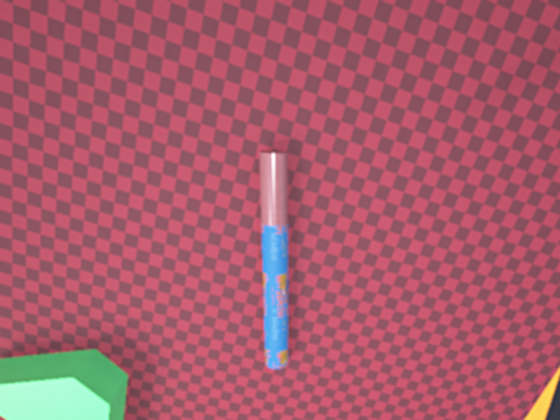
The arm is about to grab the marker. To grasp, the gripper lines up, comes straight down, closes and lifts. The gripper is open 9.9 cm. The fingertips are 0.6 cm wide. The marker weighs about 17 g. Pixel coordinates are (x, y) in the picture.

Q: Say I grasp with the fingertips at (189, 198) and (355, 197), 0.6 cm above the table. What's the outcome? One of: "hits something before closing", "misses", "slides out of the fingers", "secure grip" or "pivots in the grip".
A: secure grip
